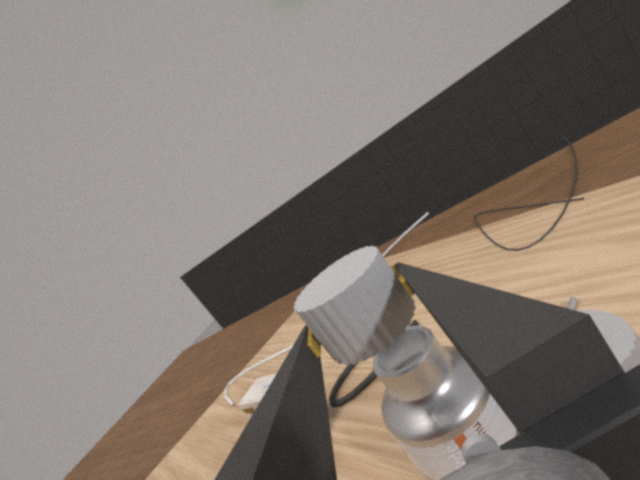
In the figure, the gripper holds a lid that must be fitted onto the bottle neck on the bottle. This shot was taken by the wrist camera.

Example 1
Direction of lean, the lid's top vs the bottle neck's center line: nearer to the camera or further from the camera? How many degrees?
1° further
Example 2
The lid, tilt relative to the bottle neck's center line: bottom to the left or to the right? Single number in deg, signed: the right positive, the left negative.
0
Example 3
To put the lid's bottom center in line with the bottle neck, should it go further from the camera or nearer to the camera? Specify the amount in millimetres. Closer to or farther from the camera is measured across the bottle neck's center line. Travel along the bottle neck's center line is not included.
22 mm further
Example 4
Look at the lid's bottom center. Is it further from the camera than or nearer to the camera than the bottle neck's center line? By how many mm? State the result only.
22 mm nearer
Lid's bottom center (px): (372, 327)
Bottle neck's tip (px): (401, 349)
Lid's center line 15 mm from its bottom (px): (352, 301)
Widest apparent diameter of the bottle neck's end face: 67 px
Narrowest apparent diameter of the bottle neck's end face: 37 px
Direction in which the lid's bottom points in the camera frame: [0.59, 0.79, 0.16]
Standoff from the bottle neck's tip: 30 mm
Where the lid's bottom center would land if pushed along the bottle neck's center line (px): (409, 377)
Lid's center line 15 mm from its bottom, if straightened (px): (352, 301)
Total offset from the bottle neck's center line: 23 mm
